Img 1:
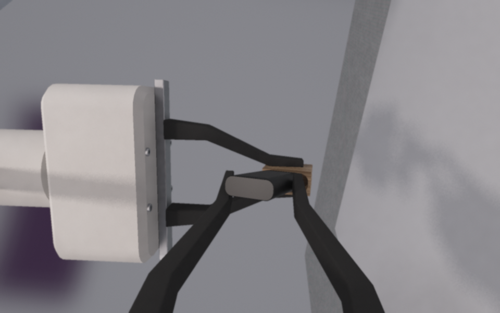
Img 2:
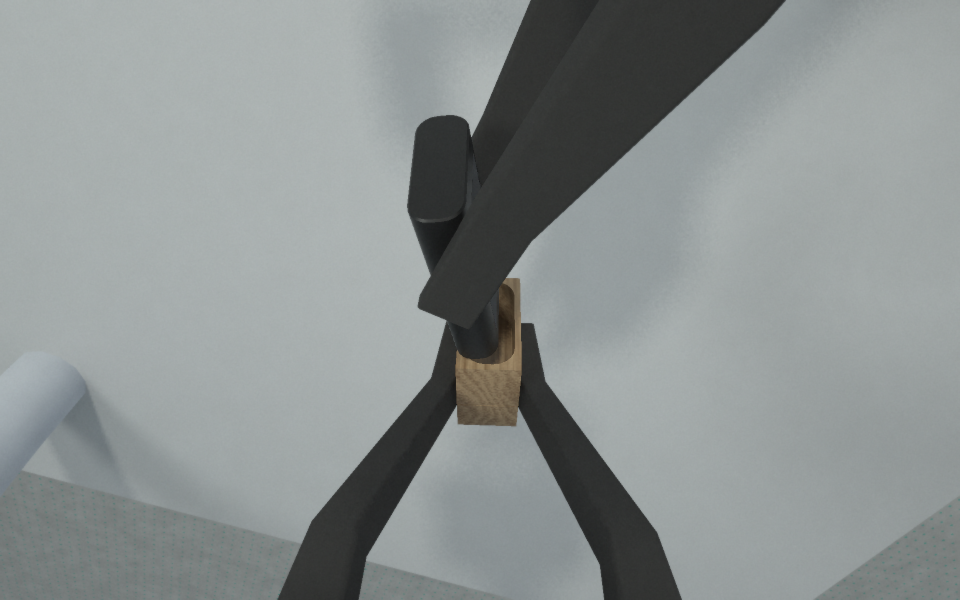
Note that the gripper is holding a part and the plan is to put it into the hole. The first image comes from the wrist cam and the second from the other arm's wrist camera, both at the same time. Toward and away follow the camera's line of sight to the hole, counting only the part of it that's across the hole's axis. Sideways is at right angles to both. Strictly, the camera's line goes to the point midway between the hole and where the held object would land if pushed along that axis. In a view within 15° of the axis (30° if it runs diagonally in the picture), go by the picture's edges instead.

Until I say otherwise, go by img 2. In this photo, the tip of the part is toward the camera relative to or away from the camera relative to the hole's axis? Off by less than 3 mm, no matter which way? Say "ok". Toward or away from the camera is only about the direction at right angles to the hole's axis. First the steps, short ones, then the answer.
Img 2: leading end at (478, 312), hole at (490, 320)
Img 1: leading end at (281, 179), hole at (285, 182)
Let g be the gap along the axis, d the offset away from img 2's camera, and s the offset to the right in img 2
s ≈ -2.8 mm
In img 2 it looks 1.6 mm out along the axis: 0.66 g + 0.75 d + 0.01 s = 1.6
In img 1 it looks -2.8 mm across the axis (right is positive): 0.93 d + 0.38 s = -2.8
Solving: g = 4.6 mm, d = -1.9 mm
Final answer: ok
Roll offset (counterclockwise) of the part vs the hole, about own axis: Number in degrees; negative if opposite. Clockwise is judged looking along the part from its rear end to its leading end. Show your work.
Across its leading end, its midline runs from (458, 313) to (498, 311)
Matched to the hole, that would run from (458, 313) to (498, 311)
So it's rolled about 0°
Final answer: 0
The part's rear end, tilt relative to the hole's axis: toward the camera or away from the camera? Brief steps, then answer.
Leading end at (478, 312)
30 mm back along its center line: (457, 233)
If it were straight, that would be at (479, 210)
The difference has a component of 19.1 px toward the camera
At about 3.28 px/mm, that's 19.1 / 3.28 = 5.8 mm
Its rear end leans asin(5.8 / 30) = 11° that way, so its leading end points away from the camera
Final answer: toward
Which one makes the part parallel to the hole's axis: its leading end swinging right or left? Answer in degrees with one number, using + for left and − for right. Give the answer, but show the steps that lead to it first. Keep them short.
Leading end at (478, 312)
30 mm back along its center line: (457, 233)
If it were straight, that would be at (479, 210)
The difference has a component of 21.0 px left
At about 5.13 px/mm, that's 21.0 / 5.13 = 4.1 mm
Its rear end leans asin(4.1 / 30) = 8° that way, so its leading end points right
Final answer: +8
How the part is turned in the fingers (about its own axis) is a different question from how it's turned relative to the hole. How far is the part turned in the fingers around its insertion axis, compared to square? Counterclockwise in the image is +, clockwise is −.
-2°
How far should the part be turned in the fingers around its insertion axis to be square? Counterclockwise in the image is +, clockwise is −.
2°
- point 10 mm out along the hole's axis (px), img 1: (283, 186)
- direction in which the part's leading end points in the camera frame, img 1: [0.40, -0.02, 0.92]
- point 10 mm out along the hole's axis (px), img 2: (490, 291)
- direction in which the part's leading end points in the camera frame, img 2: [0.13, 0.53, 0.84]
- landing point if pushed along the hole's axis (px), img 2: (478, 326)
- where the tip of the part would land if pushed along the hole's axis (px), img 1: (282, 177)
